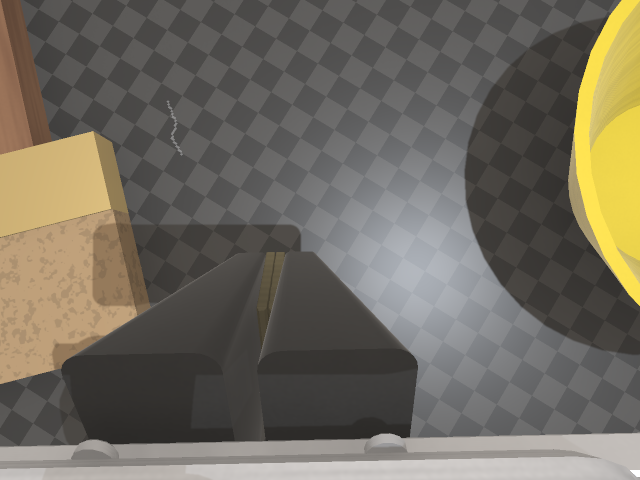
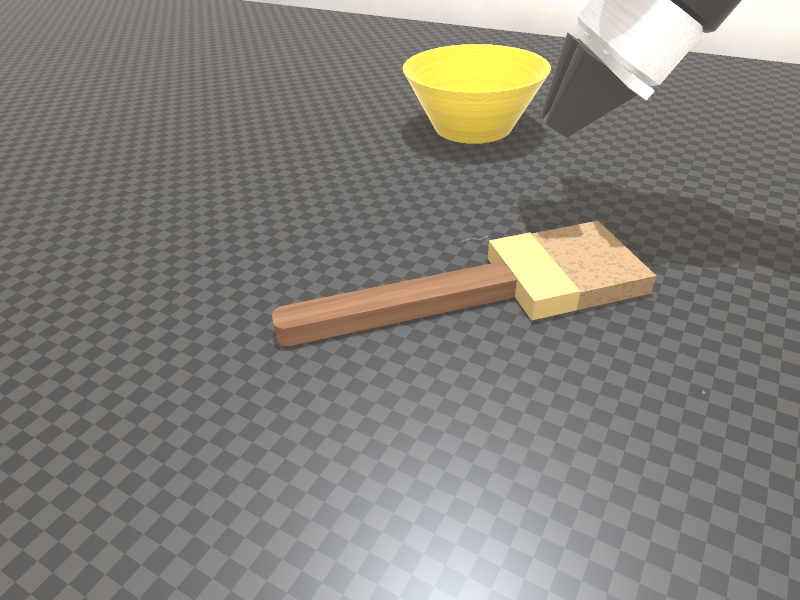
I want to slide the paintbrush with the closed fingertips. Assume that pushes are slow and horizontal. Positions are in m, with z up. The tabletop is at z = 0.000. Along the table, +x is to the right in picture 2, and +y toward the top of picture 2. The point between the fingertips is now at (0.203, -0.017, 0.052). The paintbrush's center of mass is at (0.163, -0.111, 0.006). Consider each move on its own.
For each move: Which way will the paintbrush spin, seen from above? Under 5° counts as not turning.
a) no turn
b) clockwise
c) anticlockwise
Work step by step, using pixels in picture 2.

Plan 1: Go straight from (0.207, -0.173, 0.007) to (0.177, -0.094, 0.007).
Center of mass: (504, 279)
Path: (617, 355) to (524, 259)
Looking along the push, its line passes 0.018 m right of the center of mass.
Pushing on the right turns it counterclockwise.
Answer: c

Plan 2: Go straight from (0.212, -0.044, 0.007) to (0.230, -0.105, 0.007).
Center of mass: (504, 279)
Path: (566, 213) to (623, 269)
Looking along the push, its line passes 0.065 m left of the center of mass.
Pushing on the left turns it clockwise.
Answer: b
